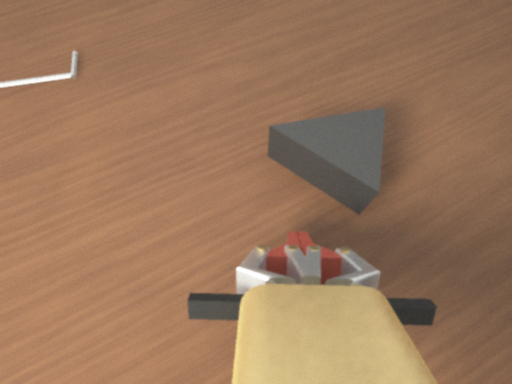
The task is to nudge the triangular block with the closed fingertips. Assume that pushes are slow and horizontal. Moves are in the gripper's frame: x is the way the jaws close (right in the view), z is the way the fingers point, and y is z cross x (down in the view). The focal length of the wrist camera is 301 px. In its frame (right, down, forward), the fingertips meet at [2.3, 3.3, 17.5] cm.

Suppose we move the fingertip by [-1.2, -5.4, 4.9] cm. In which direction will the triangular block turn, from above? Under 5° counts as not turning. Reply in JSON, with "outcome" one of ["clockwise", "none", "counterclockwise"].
{"outcome": "clockwise"}

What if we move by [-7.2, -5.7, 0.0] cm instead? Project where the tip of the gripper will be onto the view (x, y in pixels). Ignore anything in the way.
[165, 148]
